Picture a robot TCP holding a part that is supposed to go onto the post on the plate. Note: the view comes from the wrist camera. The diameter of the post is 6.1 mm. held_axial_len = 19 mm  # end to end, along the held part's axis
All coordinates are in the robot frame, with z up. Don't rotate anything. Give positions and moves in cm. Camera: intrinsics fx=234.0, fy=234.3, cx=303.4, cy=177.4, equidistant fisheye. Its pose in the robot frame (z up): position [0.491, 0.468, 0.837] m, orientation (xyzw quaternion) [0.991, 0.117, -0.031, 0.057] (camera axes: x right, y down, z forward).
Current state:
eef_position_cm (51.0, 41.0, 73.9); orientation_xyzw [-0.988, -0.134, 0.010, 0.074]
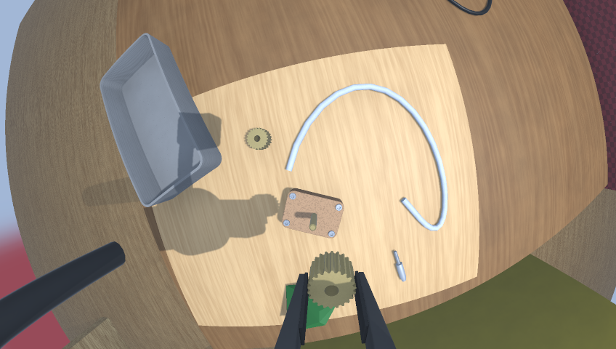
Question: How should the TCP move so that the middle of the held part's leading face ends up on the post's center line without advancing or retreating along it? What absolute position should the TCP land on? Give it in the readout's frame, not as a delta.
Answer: (49.8, 40.5, 73.9)
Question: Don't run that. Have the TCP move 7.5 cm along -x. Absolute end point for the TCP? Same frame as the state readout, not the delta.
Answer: (43.5, 41.0, 73.9)
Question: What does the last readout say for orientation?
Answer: [-0.988, -0.134, 0.010, 0.074]
